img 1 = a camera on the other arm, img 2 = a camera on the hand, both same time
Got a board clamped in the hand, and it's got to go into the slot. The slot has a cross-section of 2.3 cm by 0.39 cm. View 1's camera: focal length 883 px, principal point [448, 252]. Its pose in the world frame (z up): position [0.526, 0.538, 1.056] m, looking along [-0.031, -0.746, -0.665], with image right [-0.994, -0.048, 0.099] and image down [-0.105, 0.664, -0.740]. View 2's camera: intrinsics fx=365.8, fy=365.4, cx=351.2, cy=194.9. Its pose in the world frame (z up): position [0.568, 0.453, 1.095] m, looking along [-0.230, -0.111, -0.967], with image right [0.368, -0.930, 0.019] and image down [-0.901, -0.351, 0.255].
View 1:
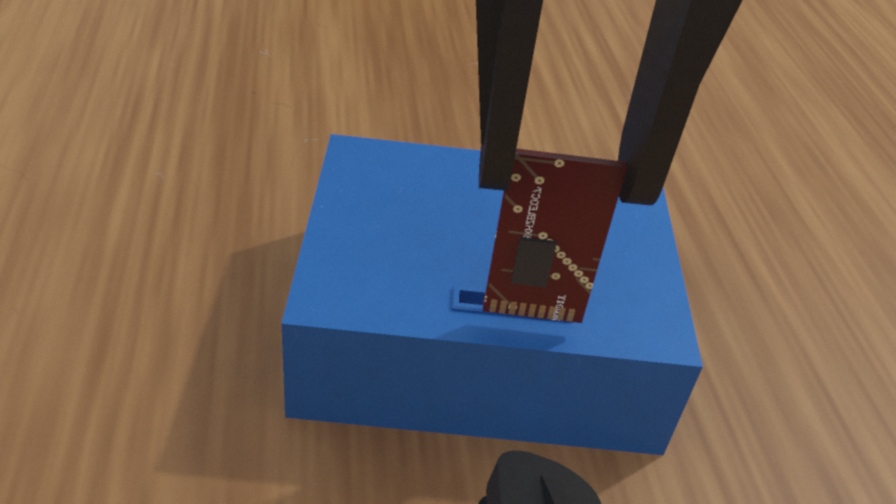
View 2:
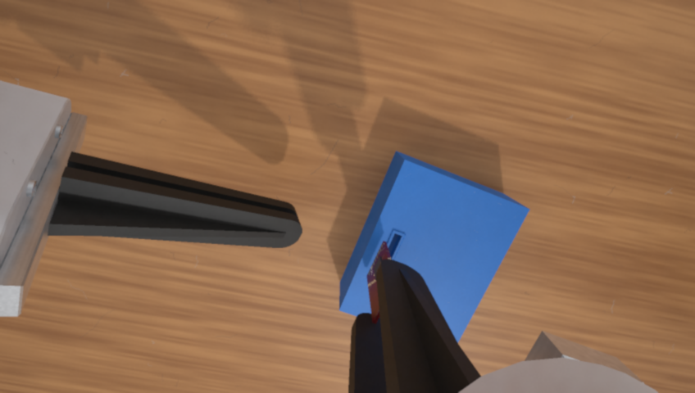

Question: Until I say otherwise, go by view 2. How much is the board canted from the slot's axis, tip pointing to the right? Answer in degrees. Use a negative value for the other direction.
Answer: 0

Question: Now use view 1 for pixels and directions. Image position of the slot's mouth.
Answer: [512, 301]

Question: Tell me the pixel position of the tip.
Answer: [532, 315]

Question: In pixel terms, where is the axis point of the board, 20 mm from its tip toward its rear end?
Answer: [548, 243]

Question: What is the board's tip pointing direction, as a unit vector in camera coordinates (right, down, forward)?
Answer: [-0.10, 0.74, 0.67]

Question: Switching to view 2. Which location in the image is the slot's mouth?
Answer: [389, 254]

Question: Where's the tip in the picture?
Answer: [376, 258]

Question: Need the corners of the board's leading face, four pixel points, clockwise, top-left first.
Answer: [383, 240], [386, 241], [369, 276], [366, 275]

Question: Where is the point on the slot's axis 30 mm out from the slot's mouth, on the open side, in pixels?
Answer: [397, 283]

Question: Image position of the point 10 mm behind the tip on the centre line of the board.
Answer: [378, 267]

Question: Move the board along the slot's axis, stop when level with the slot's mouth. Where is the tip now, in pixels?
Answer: [375, 256]

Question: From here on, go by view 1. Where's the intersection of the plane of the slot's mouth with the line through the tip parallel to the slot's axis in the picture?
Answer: [530, 323]
